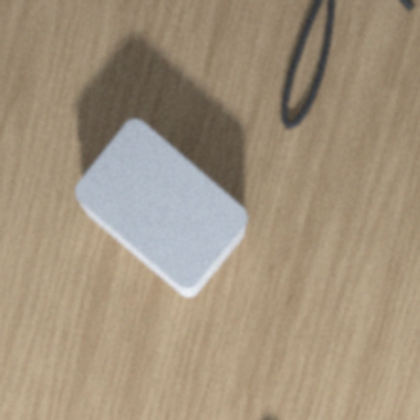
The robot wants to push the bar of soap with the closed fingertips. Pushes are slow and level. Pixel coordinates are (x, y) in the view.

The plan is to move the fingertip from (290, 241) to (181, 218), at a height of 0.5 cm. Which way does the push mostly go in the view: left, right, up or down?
left

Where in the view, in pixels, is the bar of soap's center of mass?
(163, 212)

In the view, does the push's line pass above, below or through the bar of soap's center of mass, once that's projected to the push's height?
Through it

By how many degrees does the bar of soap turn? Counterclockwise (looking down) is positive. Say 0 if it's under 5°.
0
